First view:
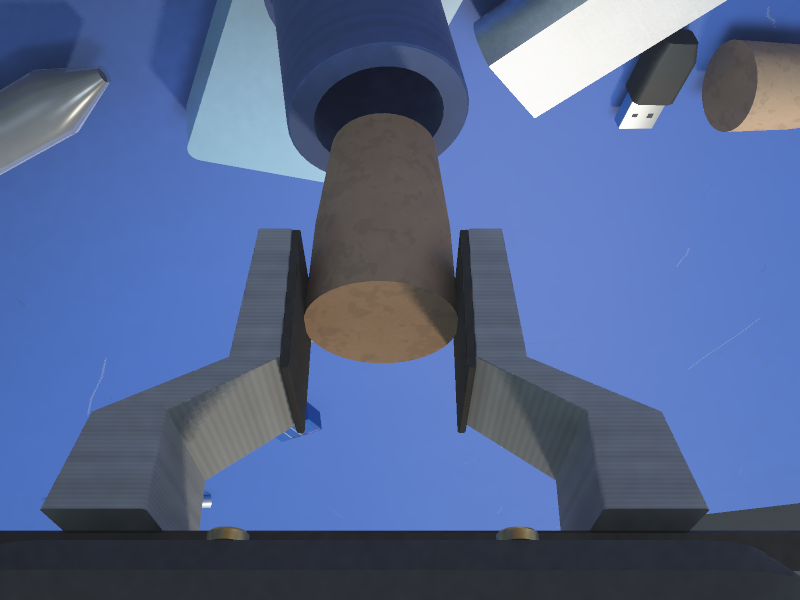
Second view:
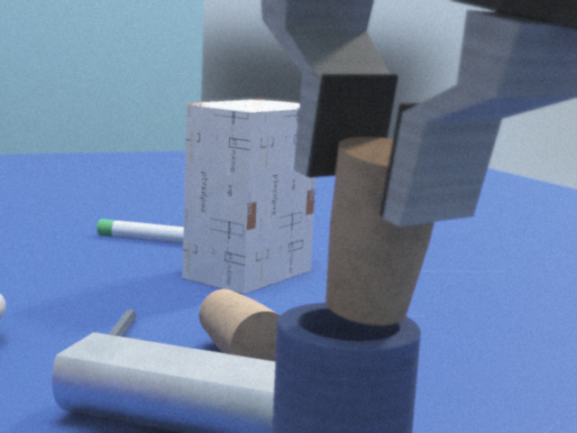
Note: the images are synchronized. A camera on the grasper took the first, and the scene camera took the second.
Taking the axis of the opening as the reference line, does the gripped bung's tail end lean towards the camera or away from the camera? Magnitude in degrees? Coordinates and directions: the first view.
towards, 2°

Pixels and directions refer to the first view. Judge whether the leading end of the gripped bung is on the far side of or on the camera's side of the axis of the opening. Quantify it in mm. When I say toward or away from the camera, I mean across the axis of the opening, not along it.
far side, 6 mm

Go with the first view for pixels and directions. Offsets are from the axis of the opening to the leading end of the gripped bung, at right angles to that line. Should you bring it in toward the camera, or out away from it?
In toward the camera

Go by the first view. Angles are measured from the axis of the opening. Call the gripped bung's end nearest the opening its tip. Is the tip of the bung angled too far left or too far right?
Too far right

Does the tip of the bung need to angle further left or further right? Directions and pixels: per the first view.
Further left
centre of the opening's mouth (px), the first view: (379, 118)
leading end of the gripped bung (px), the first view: (383, 152)
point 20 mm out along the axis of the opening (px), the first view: (395, 196)
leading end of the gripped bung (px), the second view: (366, 305)
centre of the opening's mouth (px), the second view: (348, 323)
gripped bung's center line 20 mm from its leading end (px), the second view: (379, 232)
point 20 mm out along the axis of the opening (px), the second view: (354, 245)
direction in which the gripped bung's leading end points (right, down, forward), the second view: [-0.14, 0.93, 0.33]
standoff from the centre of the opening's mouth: 4 mm
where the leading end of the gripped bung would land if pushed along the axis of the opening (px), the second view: (365, 319)
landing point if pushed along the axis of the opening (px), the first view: (381, 139)

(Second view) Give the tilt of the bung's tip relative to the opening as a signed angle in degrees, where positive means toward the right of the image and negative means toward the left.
-6°

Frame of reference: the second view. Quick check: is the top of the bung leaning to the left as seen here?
No.
